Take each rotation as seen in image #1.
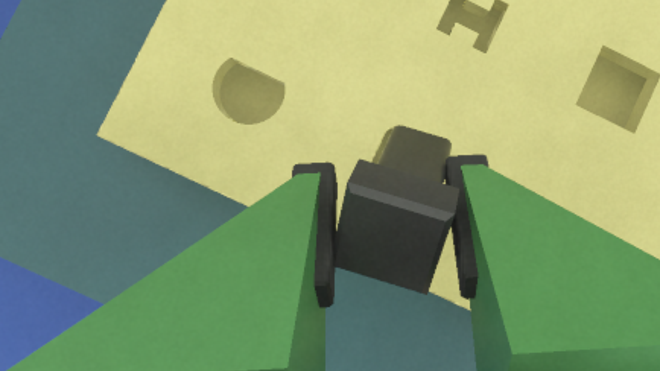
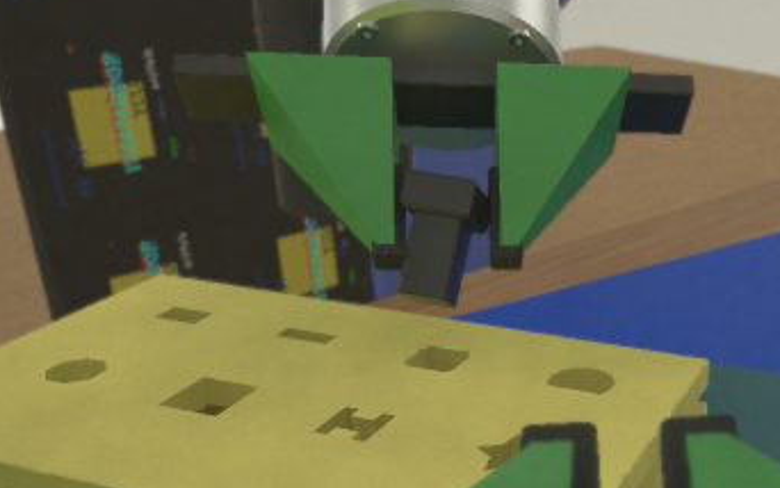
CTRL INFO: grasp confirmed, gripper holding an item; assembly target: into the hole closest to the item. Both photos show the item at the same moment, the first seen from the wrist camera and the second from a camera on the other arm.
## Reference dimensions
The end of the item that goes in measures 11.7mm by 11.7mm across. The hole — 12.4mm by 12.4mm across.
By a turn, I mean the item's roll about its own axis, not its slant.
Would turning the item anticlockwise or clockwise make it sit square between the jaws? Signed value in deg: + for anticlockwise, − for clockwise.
15.3
